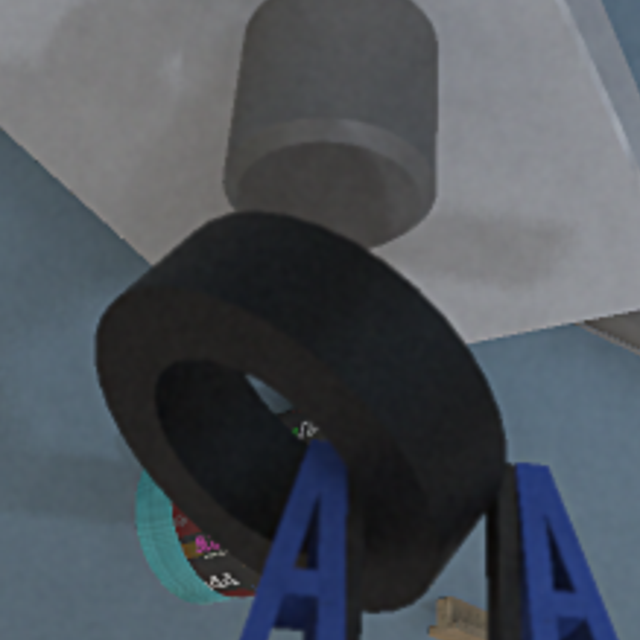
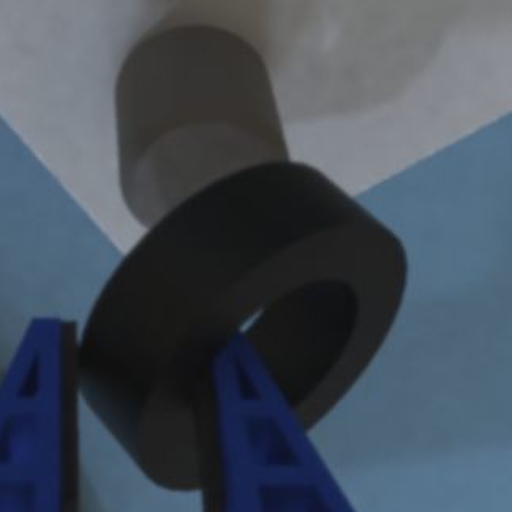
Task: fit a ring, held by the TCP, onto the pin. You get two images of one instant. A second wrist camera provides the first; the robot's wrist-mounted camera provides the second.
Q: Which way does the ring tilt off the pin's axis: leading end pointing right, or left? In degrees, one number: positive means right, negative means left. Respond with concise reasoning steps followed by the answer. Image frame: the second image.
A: Leading end at (211, 295)
10 mm back along its center line: (267, 351)
If it were straight, that would be at (220, 354)
The difference has a component of 47.4 px right
At about 9.13 px/mm, that's 47.4 / 9.13 = 5.2 mm
Its tail end leans asin(5.2 / 10) = 31° that way, so its leading end points left
Answer: -31

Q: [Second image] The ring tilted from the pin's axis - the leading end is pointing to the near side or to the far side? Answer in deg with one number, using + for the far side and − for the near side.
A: -14

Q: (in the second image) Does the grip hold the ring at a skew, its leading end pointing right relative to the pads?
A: No

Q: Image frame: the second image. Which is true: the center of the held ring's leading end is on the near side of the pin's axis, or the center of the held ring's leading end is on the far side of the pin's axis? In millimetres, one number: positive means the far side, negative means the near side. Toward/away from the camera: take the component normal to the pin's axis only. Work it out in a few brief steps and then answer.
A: The second image: leading end at (211, 295), pin at (206, 184)
The first image: leading end at (330, 381), pin at (328, 200)
Let g be the gap along the axis, d the offset away from the second image's camera, and s the offset to the right in the second image
s ≈ -1.4 mm
In the second image it looks 12.8 mm out along the axis: 0.58 g + 0.81 d + 0.01 s = 12.8
In the first image it looks 16.9 mm out along the axis: 0.79 g - 0.61 d + 0.04 s = 16.9
Solving: g = 21.7 mm, d = 0.3 mm
Answer: 0.3
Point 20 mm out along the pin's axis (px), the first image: (317, 367)
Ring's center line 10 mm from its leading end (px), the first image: (267, 449)
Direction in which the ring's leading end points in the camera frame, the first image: [0.52, -0.65, 0.55]
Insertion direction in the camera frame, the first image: [0.01, -0.91, 0.42]
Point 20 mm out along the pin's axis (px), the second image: (221, 283)
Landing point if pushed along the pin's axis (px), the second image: (196, 187)
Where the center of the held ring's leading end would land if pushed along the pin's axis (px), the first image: (341, 200)
